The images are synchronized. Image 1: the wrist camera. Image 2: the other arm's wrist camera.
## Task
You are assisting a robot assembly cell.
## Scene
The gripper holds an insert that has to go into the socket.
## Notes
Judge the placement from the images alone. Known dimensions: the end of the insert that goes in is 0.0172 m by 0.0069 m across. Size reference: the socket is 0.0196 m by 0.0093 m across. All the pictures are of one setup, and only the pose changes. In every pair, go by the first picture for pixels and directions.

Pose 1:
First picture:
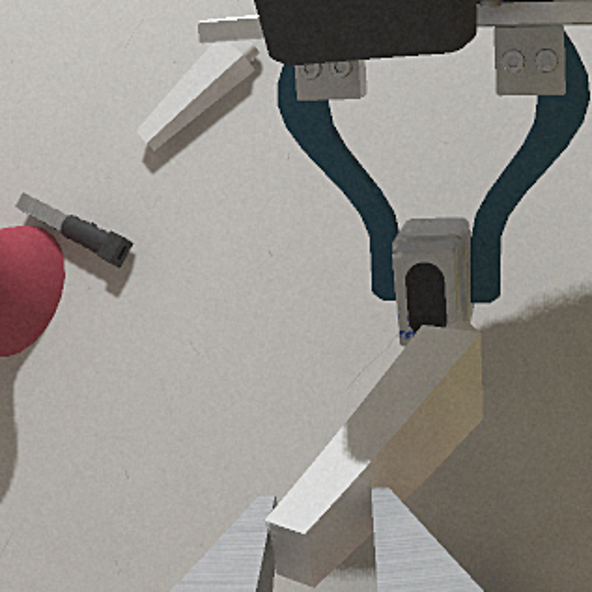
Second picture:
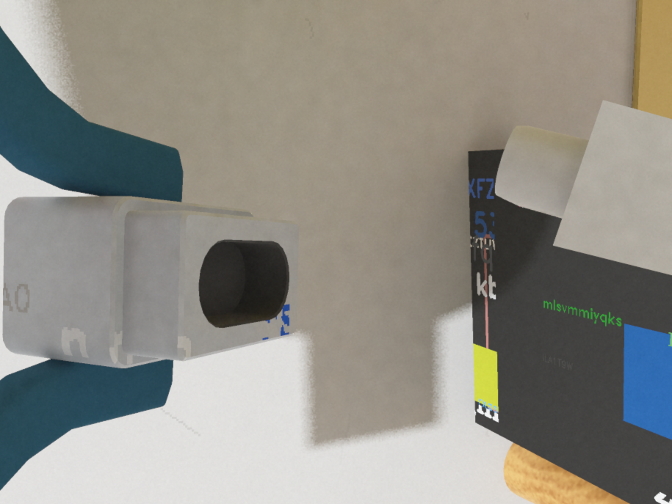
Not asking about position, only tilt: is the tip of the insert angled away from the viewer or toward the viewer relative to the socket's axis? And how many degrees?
toward, 6°
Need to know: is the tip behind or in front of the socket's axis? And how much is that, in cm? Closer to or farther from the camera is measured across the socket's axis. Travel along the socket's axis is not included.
in front, 0.37 cm
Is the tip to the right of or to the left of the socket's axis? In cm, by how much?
right, 1.23 cm

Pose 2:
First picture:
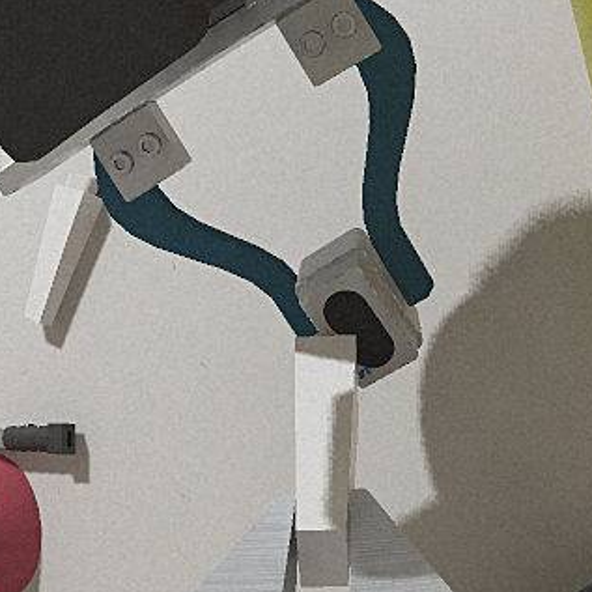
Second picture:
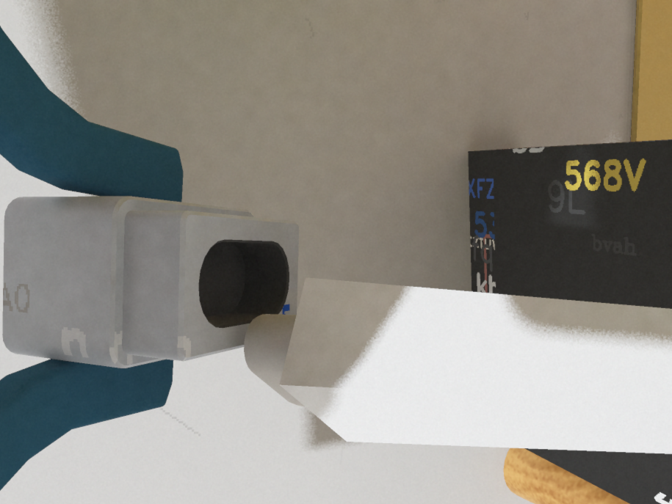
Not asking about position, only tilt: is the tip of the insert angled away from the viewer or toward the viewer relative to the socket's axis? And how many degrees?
away, 2°
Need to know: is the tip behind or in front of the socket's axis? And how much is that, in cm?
behind, 0.76 cm
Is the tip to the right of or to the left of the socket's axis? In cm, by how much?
left, 0.62 cm

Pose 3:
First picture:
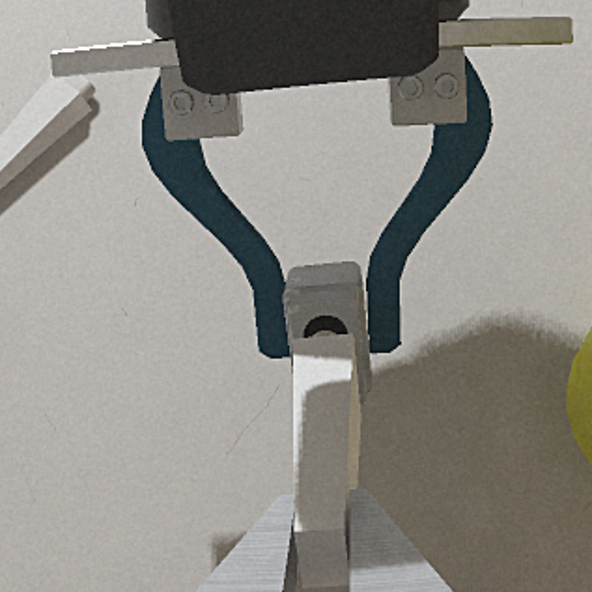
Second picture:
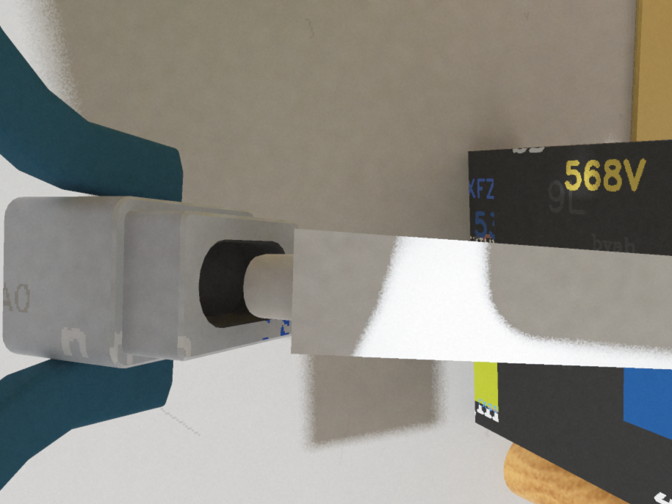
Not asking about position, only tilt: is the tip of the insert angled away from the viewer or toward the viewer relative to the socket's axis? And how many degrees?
0°
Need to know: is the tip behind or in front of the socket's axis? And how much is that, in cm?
0.00 cm
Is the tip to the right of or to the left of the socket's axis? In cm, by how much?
0.00 cm

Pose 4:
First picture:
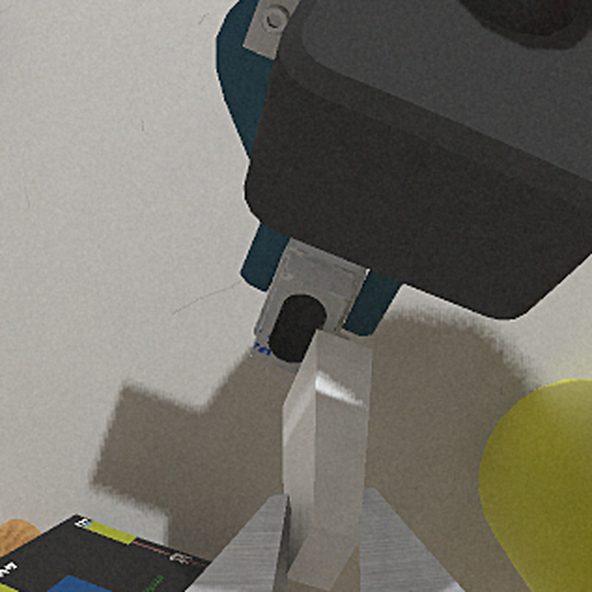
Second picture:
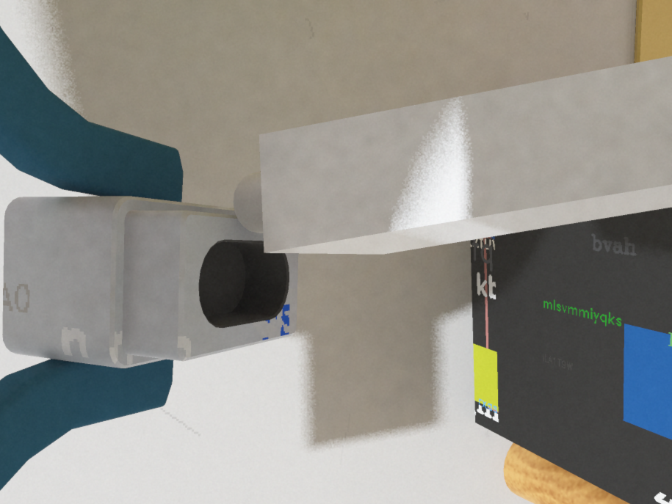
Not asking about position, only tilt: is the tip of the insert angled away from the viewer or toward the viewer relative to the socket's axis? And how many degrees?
away, 18°
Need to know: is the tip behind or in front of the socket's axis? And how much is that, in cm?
behind, 0.40 cm
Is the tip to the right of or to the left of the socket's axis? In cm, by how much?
right, 0.89 cm
